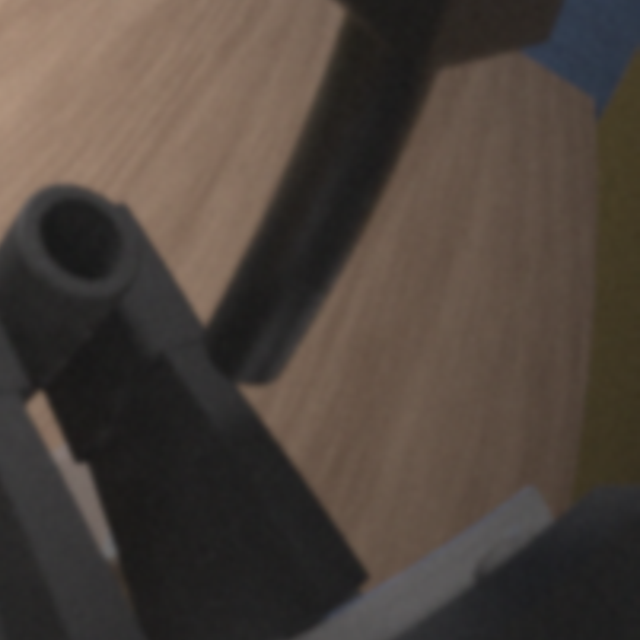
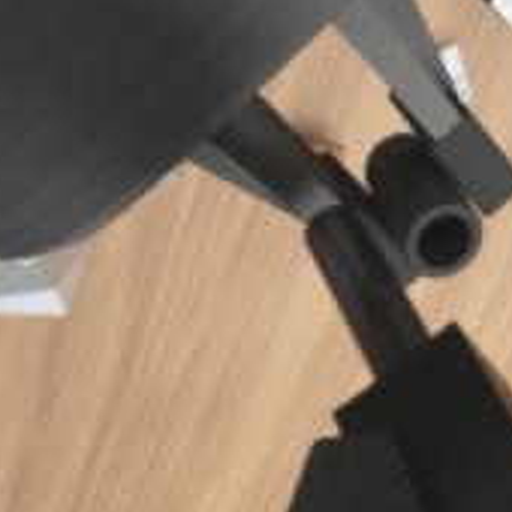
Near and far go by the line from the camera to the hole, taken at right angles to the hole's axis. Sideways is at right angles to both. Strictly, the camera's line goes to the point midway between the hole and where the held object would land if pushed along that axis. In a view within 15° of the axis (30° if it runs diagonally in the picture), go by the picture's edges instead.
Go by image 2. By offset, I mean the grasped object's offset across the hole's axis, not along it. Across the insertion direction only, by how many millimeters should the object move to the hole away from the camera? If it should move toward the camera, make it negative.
+11.5 mm
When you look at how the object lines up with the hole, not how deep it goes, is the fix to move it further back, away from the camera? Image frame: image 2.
Yes
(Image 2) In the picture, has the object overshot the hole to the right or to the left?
It has overshot to the left.
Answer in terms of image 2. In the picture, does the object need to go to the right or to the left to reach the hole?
It needs to go to the right.
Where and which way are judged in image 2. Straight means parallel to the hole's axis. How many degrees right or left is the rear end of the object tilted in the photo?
4° right.
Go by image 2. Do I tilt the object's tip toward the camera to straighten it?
No.
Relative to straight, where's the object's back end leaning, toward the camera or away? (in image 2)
It's leaning away from the camera.
